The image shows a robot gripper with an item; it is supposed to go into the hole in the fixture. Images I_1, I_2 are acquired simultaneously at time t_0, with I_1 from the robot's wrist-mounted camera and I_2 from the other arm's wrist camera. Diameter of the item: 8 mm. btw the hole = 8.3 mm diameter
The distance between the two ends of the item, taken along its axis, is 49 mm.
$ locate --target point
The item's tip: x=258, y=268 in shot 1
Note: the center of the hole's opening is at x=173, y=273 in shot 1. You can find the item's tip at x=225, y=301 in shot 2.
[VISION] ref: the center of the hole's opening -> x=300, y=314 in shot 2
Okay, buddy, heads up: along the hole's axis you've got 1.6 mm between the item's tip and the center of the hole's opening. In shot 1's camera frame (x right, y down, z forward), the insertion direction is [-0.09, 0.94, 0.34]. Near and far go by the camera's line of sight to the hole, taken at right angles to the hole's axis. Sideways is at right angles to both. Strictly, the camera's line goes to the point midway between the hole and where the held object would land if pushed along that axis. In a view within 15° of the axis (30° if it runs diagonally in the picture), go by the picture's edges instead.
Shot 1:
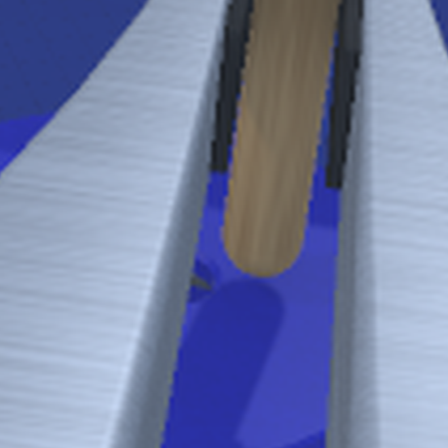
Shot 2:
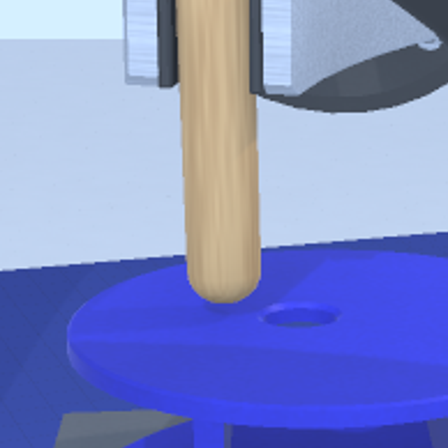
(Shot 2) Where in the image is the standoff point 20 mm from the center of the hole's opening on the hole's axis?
x=301, y=155

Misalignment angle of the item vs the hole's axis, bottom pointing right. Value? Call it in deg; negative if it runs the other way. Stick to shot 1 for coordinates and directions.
-1

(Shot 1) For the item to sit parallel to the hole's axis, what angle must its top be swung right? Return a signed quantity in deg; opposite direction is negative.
-1

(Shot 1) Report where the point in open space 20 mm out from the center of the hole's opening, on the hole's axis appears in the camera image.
x=191, y=96

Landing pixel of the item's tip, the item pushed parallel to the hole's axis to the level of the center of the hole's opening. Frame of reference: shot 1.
x=256, y=281

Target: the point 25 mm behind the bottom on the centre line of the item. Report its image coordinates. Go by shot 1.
x=290, y=43

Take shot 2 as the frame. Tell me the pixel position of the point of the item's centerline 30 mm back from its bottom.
x=217, y=55

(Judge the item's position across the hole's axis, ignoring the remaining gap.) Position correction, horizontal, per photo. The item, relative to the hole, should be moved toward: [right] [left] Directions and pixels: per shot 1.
Left

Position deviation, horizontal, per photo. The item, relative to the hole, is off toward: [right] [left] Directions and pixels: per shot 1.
Right

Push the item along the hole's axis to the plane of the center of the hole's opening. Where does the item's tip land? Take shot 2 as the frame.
x=225, y=313

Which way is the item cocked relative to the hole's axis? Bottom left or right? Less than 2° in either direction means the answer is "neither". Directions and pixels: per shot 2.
neither
